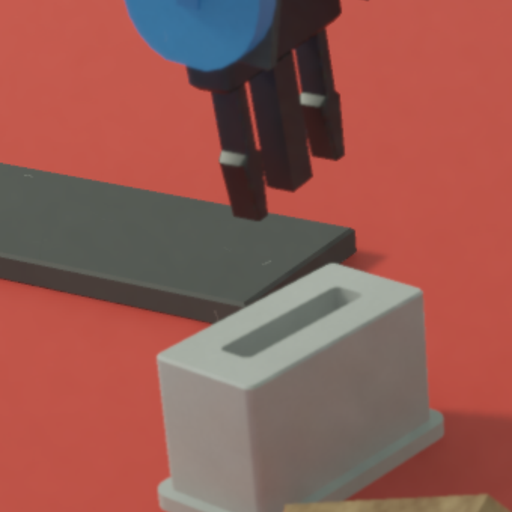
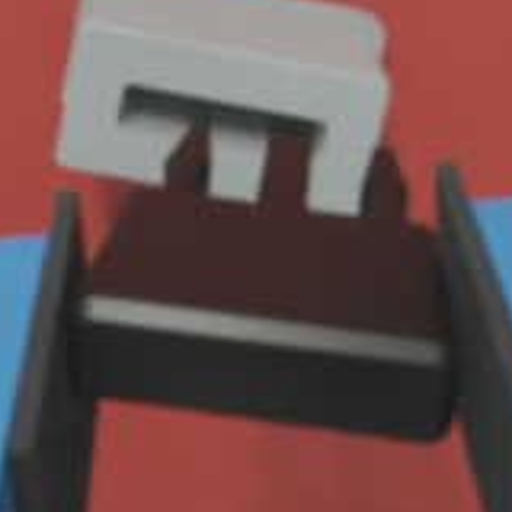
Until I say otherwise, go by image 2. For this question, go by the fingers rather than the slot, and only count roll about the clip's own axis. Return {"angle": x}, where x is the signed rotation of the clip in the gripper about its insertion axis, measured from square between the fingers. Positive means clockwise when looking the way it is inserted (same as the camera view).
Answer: {"angle": 9.6}

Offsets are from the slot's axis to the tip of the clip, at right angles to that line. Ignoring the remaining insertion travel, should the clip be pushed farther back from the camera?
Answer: Yes.

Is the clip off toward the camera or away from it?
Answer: toward

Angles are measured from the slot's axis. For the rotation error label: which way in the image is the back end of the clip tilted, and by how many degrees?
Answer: Left, 6.0°

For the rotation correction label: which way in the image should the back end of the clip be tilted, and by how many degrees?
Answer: Right, 6.0°

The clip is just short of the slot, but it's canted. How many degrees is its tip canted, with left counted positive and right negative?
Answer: -6.0°

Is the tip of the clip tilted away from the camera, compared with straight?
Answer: Yes

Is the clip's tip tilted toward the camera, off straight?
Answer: No.

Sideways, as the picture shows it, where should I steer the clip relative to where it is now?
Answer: Further left

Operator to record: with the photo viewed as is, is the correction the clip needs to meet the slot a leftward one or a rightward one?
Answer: Leftward

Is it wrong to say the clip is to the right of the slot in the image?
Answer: No

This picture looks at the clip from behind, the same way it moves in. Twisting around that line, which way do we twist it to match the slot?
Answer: Clockwise.

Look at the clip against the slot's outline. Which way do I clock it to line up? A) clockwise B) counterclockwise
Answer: A
